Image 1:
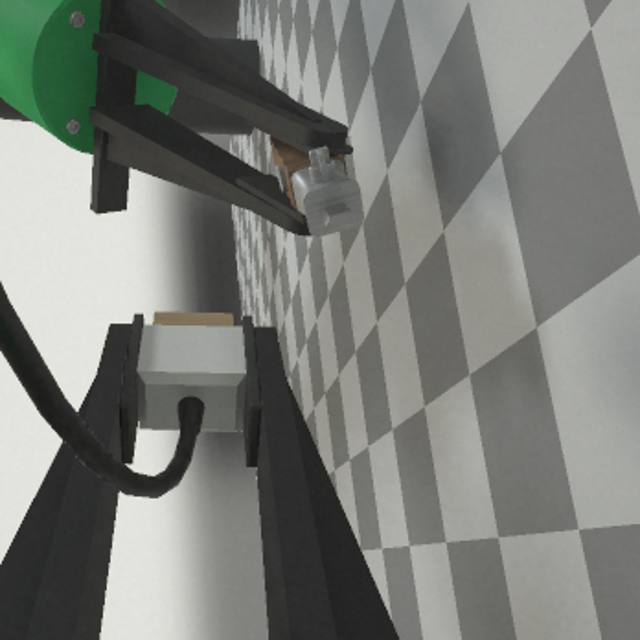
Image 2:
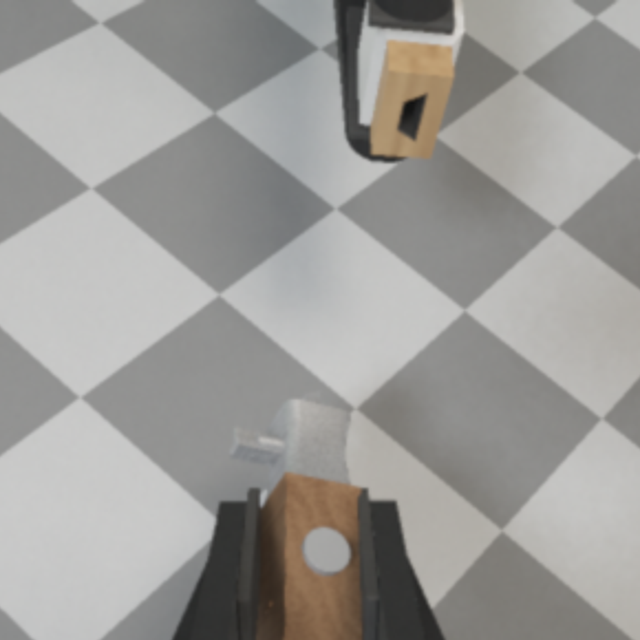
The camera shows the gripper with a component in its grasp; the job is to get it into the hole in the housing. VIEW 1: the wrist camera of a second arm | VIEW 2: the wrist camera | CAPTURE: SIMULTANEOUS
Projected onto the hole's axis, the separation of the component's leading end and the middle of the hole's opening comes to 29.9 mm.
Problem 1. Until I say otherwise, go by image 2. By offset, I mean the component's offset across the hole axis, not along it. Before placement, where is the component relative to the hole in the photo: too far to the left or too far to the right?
It's too far to the left.
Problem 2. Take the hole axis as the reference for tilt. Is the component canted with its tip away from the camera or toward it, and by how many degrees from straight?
Tip away from the camera, 6°
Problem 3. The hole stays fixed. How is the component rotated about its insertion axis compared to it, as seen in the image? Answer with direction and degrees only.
clockwise 16 degrees
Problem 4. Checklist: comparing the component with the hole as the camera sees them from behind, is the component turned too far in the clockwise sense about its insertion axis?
Yes
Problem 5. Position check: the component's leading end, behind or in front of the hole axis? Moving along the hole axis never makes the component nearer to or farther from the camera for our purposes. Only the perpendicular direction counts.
behind
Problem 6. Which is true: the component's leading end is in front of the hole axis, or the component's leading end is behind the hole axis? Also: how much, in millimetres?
29 mm behind
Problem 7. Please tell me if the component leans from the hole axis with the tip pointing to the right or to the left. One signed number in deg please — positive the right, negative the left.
-1
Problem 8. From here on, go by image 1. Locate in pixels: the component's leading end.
(339, 217)
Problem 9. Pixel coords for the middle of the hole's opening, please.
(193, 333)
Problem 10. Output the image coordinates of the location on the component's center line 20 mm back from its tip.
(319, 185)
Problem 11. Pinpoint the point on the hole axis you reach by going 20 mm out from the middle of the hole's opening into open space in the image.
(194, 285)
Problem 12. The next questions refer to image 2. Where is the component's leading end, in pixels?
(306, 401)
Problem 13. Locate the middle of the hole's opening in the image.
(410, 117)
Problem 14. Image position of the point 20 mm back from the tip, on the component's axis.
(307, 508)
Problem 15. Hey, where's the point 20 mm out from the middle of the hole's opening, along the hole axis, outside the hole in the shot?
(416, 226)
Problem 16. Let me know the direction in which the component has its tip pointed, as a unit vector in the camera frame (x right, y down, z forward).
[-0.01, -0.88, 0.47]
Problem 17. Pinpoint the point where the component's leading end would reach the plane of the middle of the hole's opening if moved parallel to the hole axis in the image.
(308, 253)
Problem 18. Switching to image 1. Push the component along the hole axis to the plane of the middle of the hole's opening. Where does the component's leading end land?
(363, 280)
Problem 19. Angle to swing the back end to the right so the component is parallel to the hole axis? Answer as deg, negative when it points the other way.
6
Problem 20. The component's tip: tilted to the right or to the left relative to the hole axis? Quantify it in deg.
6° right
